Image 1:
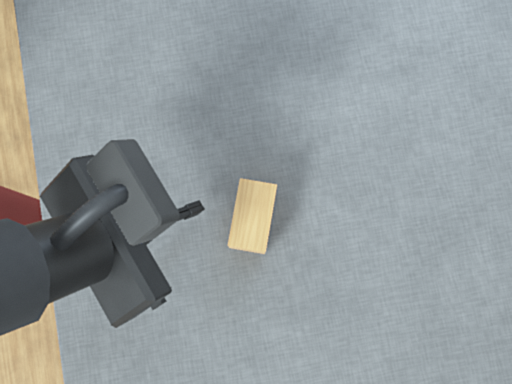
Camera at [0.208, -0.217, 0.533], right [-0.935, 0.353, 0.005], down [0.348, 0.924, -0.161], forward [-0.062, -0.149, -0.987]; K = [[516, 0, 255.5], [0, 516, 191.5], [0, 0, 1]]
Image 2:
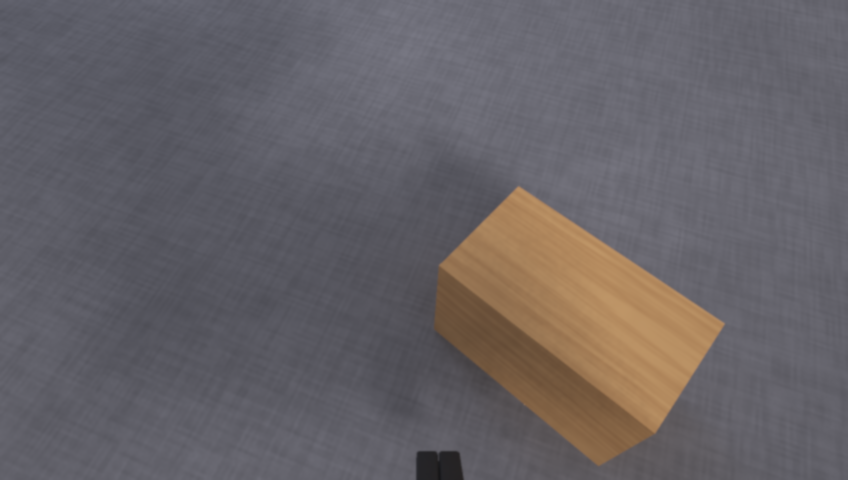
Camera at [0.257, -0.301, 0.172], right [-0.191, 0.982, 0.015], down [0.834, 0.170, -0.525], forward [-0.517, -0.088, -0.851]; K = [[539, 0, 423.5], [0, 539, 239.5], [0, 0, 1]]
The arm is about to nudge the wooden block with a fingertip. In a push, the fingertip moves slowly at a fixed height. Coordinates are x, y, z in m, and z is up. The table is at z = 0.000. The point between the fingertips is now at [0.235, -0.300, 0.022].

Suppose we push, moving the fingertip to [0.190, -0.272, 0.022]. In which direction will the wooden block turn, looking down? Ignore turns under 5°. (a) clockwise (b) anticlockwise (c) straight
c

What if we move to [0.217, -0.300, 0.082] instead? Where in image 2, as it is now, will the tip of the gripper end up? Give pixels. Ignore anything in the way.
[467, 316]
